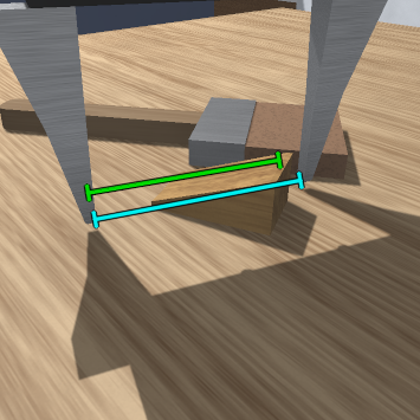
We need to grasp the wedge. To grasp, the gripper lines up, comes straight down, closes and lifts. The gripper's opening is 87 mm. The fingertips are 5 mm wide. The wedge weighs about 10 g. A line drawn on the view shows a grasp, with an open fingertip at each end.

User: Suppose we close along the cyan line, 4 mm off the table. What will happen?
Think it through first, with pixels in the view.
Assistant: Open fingertips: [95, 219] and [300, 180]
Way in: clear.
The fingers overlap it by 15 mm from their tips.
Width at the pads: 41 mm
Once gripped, the pads press on it about 20° from head-on.
Weight: about 10 g
Center of mass: [235, 191], 4 mm horizontally from the middle of where it's gripped
The pads can hold that.
Answer: It's held firmly, and lifts cleanly.
